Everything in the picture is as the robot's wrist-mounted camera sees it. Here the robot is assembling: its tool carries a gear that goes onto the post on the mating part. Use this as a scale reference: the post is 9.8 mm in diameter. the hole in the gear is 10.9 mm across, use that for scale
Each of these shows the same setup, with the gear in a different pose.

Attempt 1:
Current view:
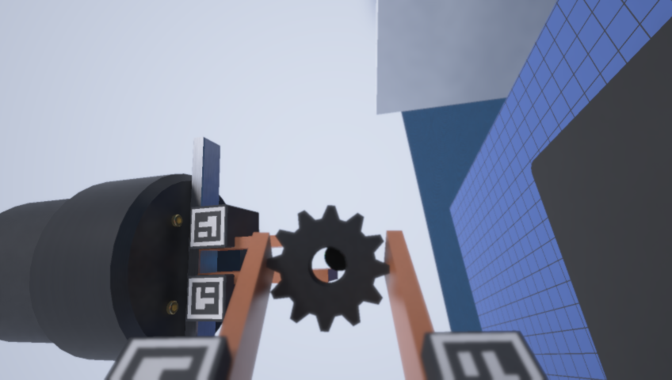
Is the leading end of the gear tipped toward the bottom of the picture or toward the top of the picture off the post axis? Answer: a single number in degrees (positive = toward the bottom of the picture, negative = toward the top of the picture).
0
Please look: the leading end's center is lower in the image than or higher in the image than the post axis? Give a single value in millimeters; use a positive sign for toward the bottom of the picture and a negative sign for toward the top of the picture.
3

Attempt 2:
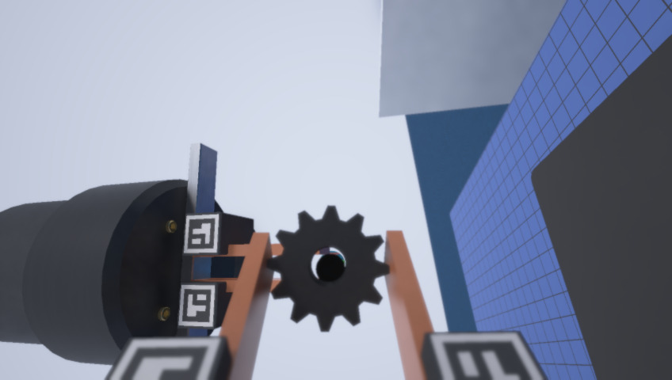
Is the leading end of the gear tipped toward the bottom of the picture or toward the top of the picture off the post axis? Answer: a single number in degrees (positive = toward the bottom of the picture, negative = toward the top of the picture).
0
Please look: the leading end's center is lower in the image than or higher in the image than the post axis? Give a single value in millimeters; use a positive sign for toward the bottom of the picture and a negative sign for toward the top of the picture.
-1
